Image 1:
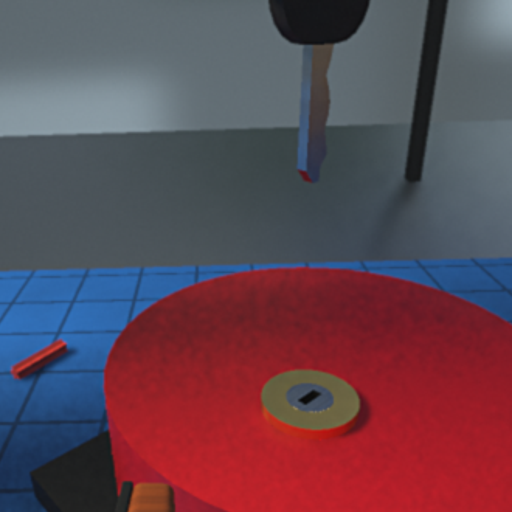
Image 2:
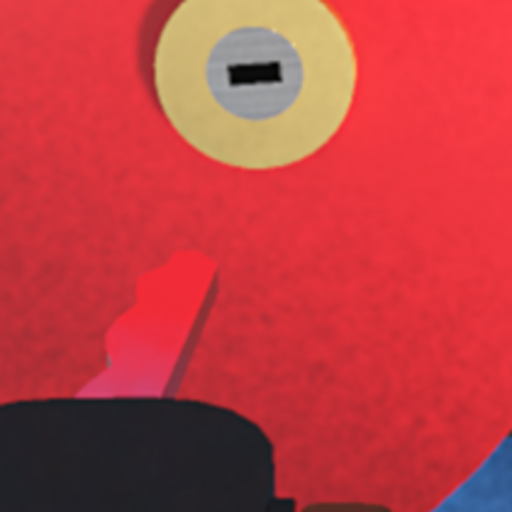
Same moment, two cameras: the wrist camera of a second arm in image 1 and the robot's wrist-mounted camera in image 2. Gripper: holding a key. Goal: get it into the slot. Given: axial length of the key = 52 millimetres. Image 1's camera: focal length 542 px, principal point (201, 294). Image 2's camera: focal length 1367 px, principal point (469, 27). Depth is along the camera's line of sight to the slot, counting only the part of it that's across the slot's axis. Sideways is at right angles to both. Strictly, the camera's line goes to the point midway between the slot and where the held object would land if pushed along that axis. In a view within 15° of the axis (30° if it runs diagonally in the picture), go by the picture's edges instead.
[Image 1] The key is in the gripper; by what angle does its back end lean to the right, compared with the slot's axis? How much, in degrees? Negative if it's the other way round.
0
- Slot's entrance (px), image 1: (309, 397)
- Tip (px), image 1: (311, 181)
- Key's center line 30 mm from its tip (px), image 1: (320, 27)
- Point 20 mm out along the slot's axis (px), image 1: (314, 332)
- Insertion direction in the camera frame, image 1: [0.03, 0.89, 0.45]
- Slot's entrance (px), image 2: (254, 73)
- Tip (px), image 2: (186, 264)
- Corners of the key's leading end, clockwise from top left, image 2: (174, 250), (197, 250), (198, 277), (176, 277)
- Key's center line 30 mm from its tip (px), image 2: (99, 442)
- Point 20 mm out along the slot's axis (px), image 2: (229, 118)
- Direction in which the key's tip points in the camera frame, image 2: [-0.01, -0.22, 0.97]
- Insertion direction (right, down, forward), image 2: [-0.01, -0.22, 0.97]
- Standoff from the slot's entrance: 58.2 mm
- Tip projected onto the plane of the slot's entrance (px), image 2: (273, 87)
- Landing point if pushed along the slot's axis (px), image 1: (298, 397)
